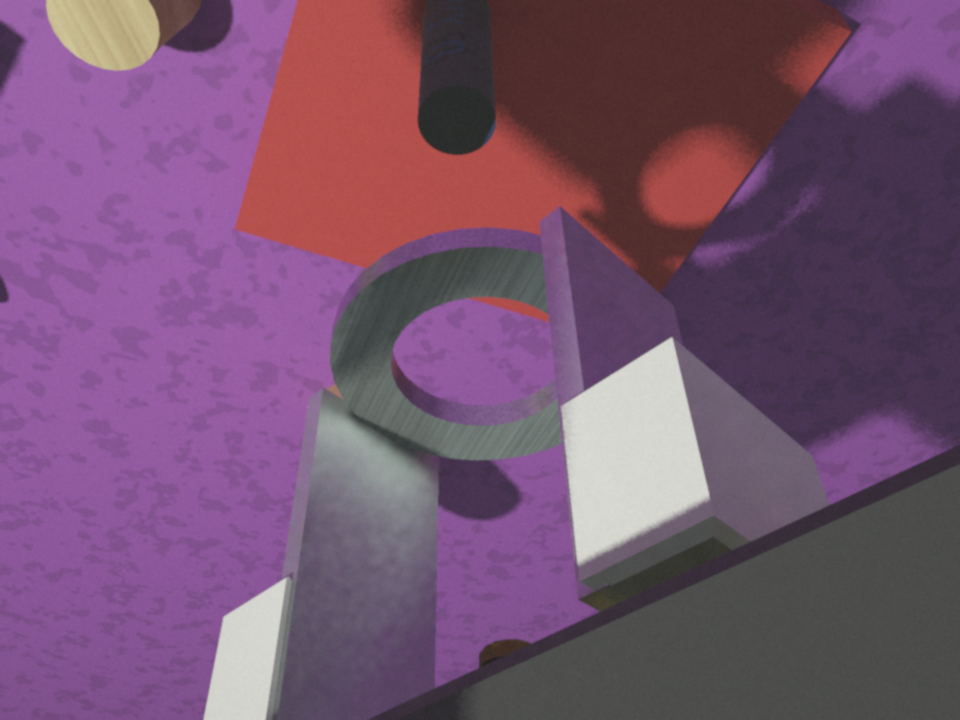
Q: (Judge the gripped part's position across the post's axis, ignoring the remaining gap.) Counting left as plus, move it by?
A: 3.7 mm

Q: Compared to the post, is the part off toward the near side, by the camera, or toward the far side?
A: Toward the far side, 3.6 mm.
